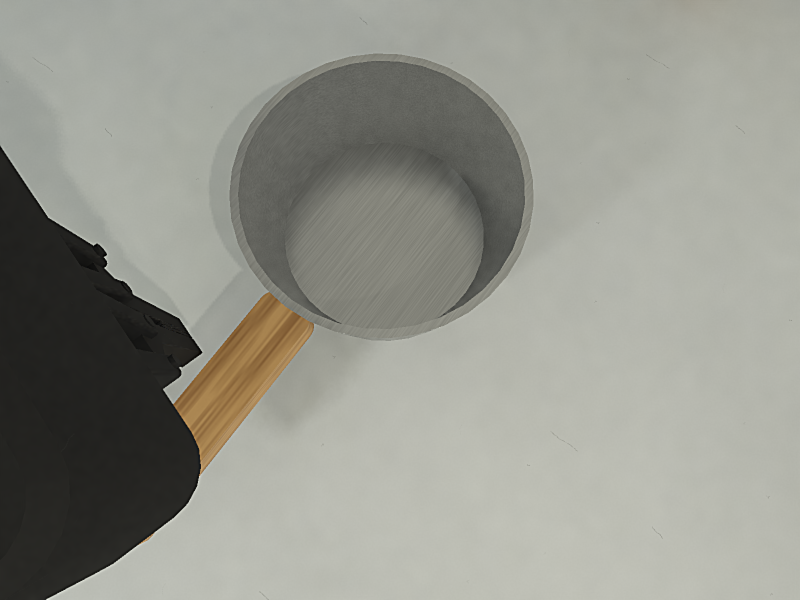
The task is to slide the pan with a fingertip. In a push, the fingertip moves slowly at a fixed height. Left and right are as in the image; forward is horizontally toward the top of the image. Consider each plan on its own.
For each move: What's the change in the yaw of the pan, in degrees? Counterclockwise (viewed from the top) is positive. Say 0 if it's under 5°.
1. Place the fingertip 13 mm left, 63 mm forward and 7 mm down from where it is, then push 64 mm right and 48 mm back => 22
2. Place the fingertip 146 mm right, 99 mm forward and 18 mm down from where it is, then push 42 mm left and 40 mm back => -7
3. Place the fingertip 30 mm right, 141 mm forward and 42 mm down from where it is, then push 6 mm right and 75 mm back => 26
